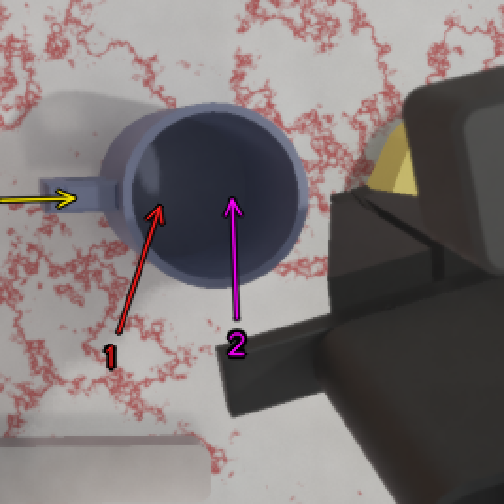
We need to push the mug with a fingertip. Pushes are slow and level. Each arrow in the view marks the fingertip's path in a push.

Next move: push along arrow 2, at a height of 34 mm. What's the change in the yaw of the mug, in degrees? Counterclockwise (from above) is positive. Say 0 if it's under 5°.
27
